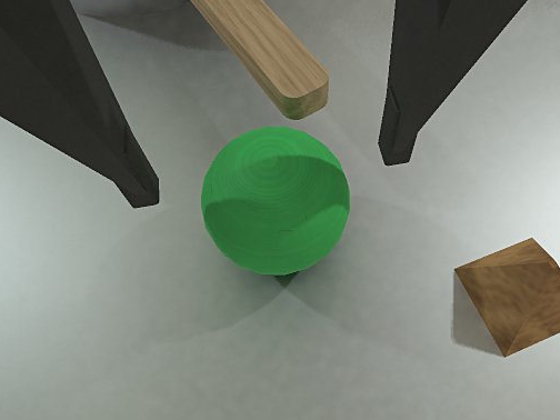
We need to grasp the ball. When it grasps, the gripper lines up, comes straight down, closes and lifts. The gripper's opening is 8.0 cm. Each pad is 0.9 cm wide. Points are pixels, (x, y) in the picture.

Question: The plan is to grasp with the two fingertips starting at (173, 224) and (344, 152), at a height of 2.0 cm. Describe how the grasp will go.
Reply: It's held firmly, and lifts cleanly.
